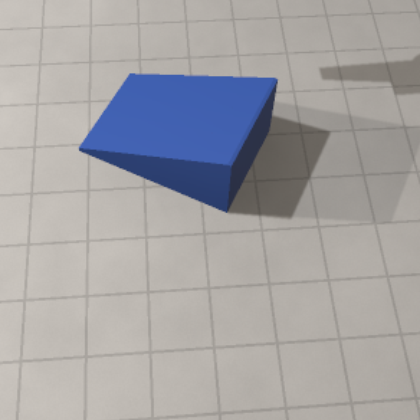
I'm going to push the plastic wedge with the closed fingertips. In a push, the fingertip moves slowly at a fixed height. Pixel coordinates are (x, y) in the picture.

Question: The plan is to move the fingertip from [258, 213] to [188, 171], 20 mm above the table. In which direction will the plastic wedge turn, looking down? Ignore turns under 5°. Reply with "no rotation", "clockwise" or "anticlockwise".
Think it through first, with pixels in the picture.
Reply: In the picture, it goes mostly left.
The center of mass is at [197, 133].
The push's line passes below the center of mass.
Pushing left, below the center of mass, turns it clockwise.
Answer: clockwise
